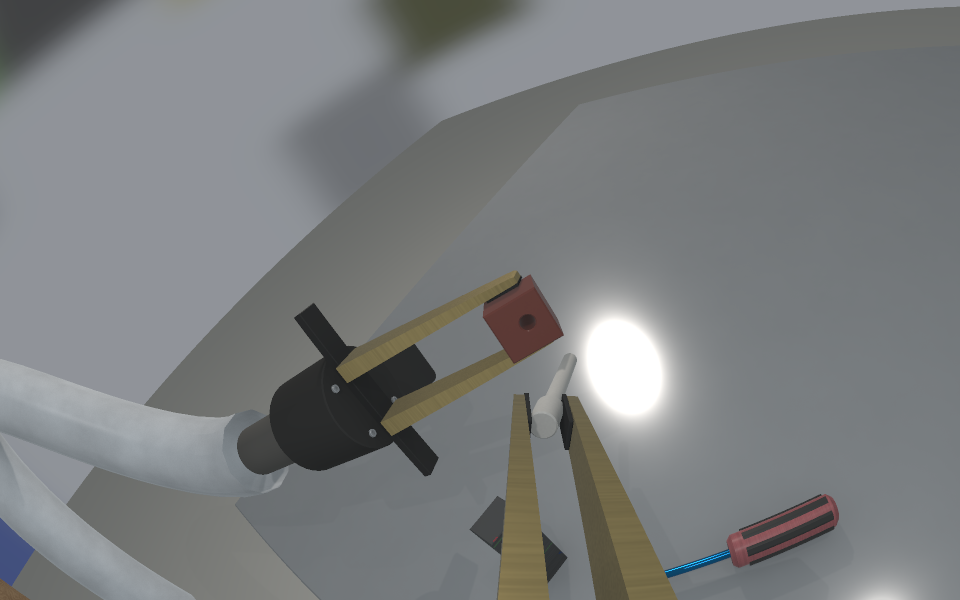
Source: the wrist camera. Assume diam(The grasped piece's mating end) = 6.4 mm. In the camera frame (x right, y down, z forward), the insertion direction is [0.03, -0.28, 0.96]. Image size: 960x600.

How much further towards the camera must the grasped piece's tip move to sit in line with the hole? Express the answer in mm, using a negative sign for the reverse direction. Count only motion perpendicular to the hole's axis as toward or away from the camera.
20.6
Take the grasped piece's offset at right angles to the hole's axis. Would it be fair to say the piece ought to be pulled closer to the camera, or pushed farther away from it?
pulled
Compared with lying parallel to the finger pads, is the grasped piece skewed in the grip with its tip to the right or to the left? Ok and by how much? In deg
right, 16.3°
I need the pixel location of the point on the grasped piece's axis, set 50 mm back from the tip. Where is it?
(550, 406)
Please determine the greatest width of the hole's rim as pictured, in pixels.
16 px
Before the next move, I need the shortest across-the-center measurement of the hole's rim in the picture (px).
15 px
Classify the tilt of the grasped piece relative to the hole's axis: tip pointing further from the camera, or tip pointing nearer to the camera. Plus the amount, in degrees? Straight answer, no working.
further, 8.6°
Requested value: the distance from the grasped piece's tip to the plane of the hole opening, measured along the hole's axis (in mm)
5.2 mm
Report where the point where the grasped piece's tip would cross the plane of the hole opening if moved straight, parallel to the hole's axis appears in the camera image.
(568, 355)
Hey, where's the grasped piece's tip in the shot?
(569, 359)
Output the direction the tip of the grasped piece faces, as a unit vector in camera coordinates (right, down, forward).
[0.31, -0.21, 0.93]
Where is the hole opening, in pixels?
(527, 322)
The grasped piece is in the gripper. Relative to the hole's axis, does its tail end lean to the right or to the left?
left
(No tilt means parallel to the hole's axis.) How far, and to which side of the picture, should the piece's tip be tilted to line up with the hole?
14.3° to the left
